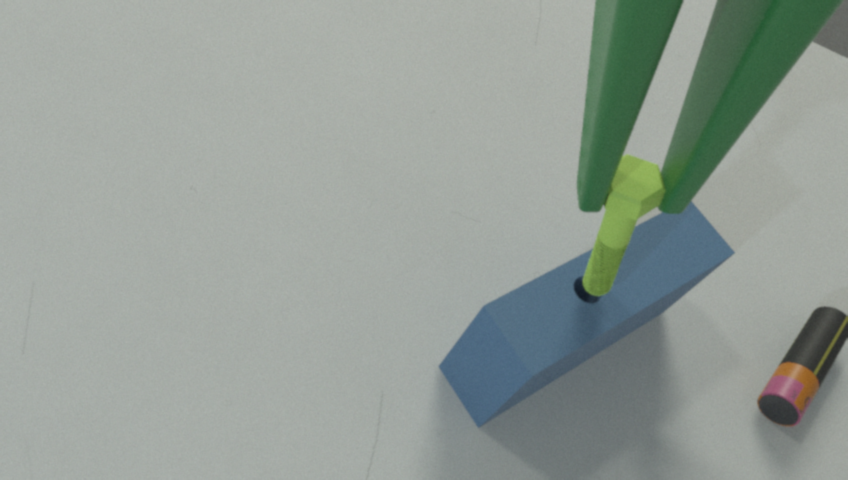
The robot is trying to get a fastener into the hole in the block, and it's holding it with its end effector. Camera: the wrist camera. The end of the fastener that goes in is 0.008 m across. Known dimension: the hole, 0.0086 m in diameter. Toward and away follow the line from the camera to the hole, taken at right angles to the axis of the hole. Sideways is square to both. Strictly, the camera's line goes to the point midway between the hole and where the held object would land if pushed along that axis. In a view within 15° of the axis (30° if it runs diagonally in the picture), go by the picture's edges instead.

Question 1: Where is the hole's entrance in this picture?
(587, 289)
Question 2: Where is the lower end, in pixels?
(596, 283)
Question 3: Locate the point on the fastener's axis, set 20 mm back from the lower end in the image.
(610, 245)
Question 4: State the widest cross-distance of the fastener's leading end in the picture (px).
29 px
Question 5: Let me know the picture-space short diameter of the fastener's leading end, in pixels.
24 px
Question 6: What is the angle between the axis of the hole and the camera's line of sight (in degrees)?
39.2°
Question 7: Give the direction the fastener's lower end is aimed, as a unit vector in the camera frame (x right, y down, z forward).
[0.01, 0.54, 0.84]
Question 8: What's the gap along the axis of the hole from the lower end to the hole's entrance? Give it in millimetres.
4.1 mm
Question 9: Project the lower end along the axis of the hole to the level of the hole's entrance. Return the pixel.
(590, 290)
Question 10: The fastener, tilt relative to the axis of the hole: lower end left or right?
Right
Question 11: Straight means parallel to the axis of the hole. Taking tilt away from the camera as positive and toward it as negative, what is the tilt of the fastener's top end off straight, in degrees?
-11.5°
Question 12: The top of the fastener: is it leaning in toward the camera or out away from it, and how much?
In toward the camera, 11.5 degrees
